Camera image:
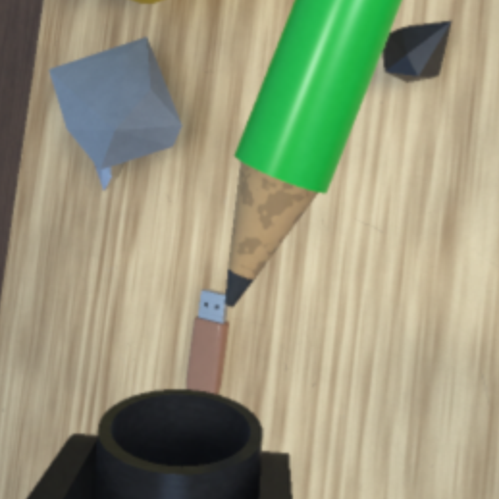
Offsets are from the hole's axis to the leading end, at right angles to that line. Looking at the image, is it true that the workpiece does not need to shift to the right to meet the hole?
Yes
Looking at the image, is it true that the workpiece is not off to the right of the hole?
No
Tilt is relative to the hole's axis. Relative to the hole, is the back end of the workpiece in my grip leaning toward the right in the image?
Yes
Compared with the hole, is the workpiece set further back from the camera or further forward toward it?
Further back
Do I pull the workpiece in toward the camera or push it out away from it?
Pull it in toward the camera, 15.0 mm.
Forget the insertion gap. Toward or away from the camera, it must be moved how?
Toward the camera
